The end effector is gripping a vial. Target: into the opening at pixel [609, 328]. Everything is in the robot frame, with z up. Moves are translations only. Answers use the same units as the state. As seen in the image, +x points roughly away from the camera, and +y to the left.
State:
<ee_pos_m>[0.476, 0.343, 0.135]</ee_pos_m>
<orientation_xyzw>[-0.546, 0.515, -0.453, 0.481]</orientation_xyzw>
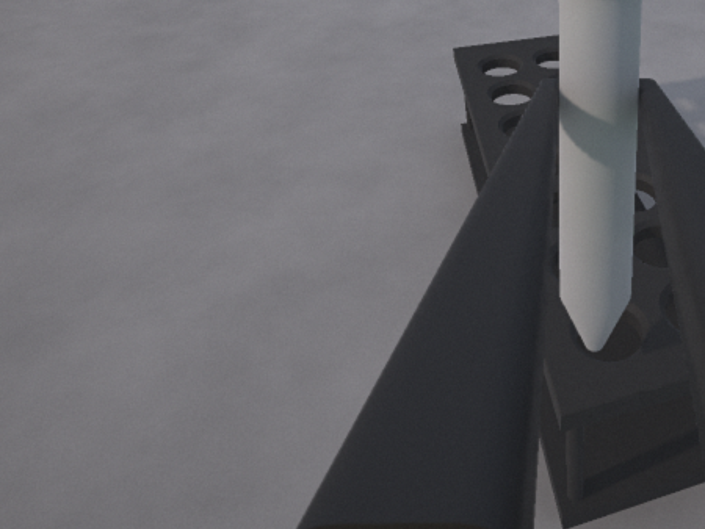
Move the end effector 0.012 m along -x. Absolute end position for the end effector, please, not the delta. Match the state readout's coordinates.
[0.464, 0.343, 0.135]
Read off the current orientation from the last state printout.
[-0.546, 0.515, -0.453, 0.481]
